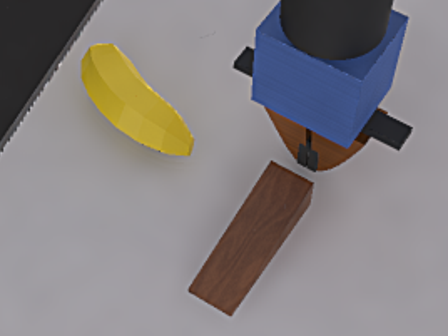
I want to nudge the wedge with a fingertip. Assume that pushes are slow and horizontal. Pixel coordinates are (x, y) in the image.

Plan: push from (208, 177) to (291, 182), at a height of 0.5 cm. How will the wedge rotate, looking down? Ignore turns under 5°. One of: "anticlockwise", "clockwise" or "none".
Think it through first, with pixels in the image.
In the image, it goes mostly right.
The center of mass is at (261, 225).
The push's line passes above the center of mass.
Pushing right, above the center of mass, turns it clockwise.
Answer: clockwise
